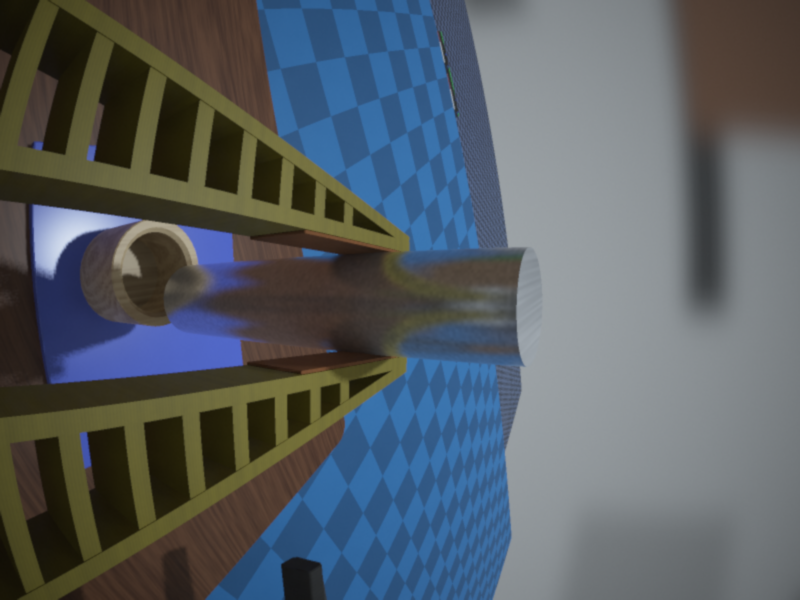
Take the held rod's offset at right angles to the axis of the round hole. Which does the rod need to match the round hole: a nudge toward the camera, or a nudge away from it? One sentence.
It needs a nudge toward the camera.
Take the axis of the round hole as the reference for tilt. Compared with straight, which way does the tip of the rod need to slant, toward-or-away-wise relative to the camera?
Toward the camera
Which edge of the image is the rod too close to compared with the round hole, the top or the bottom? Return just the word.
bottom
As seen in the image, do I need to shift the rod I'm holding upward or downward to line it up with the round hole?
upward
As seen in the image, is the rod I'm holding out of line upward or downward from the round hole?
downward
